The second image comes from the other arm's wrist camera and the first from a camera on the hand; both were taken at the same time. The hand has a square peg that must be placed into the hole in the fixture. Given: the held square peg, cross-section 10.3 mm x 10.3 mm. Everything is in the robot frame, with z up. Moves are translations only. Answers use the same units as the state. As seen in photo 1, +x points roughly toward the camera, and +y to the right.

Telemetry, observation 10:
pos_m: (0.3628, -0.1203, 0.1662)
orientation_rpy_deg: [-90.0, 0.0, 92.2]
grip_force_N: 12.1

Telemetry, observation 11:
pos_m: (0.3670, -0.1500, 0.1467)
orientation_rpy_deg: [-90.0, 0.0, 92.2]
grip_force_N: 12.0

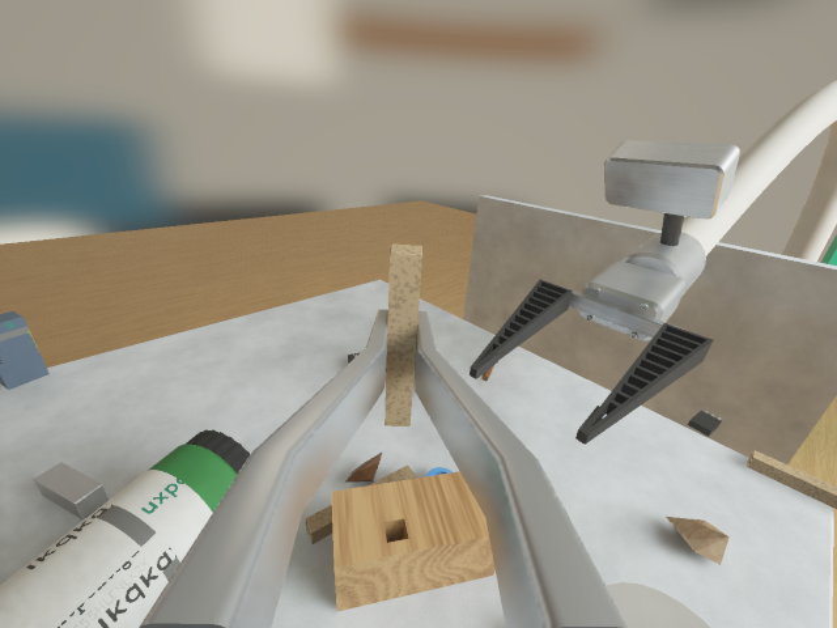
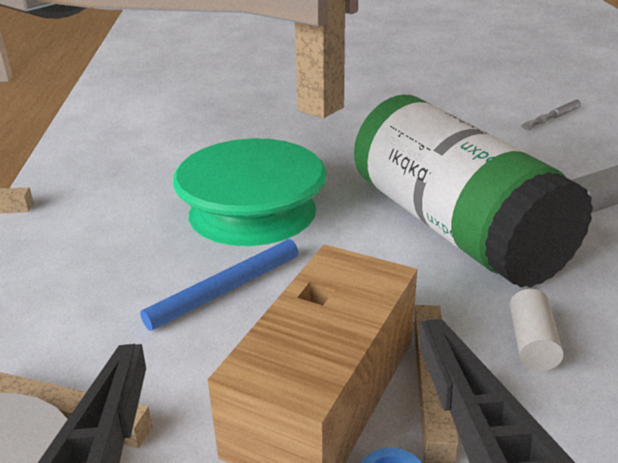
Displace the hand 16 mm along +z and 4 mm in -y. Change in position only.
(0.0000, -0.0040, 0.0160)

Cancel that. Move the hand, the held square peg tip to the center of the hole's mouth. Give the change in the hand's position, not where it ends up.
(0.0013, 0.0020, -0.0713)

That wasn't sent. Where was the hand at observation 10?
(0.3628, -0.1203, 0.1662)

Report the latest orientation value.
[-90.0, 0.0, 92.2]
